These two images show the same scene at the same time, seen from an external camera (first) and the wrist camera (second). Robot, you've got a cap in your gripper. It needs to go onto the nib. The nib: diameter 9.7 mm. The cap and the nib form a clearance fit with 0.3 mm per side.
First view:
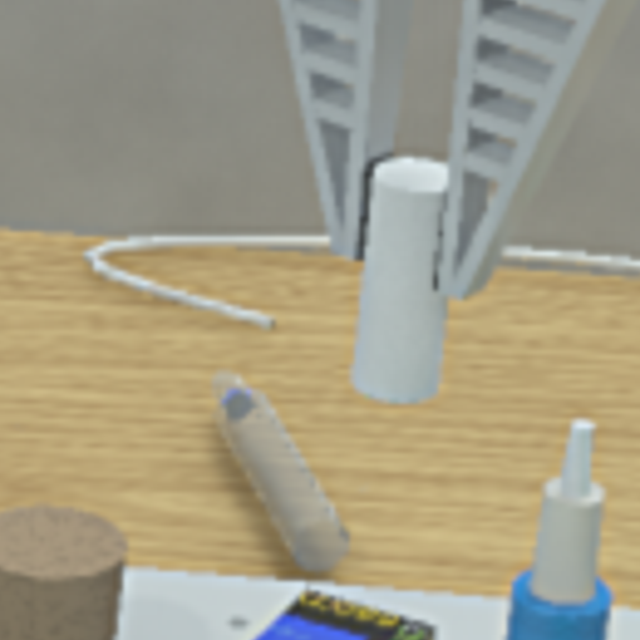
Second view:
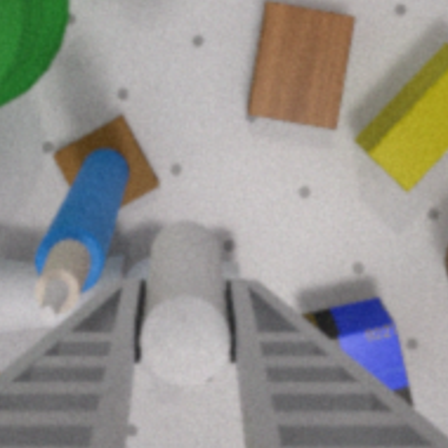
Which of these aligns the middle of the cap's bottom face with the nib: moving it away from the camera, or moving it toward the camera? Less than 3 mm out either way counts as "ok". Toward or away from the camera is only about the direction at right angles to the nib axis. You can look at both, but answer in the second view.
Away
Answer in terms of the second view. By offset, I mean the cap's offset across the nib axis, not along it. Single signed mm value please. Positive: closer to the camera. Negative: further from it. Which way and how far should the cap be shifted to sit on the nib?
-17
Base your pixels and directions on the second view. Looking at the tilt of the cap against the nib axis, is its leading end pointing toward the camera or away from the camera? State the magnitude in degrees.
Toward, 1 degree
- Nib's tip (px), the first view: (582, 424)
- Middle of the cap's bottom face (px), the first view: (395, 385)
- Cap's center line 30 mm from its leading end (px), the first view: (416, 195)
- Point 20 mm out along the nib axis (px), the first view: (598, 299)
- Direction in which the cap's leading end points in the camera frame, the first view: [-0.10, 0.91, 0.40]
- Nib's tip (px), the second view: (47, 314)
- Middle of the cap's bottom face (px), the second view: (185, 254)
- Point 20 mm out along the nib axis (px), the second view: (26, 368)
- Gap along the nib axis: 1 mm
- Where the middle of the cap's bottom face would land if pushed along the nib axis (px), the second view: (185, 252)
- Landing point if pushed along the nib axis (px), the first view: (394, 392)
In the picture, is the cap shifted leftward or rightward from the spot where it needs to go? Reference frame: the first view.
It's shifted leftward.
